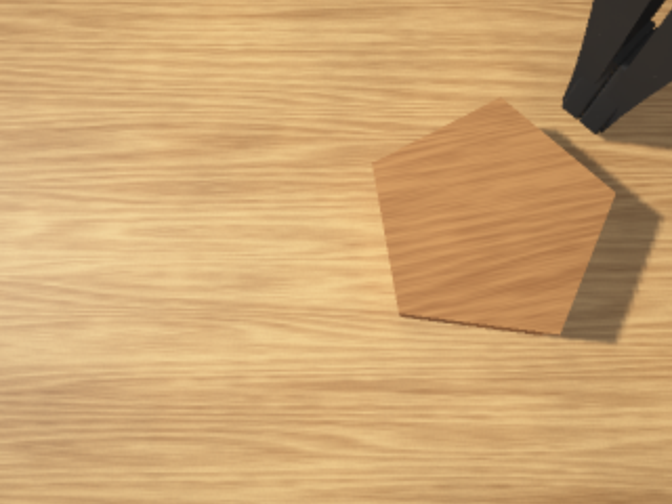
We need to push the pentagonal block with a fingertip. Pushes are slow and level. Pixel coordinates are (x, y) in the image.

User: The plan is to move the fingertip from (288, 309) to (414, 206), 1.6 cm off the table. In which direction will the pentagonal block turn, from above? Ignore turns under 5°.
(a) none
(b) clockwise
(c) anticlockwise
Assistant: b

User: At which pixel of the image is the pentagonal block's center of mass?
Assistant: (484, 224)
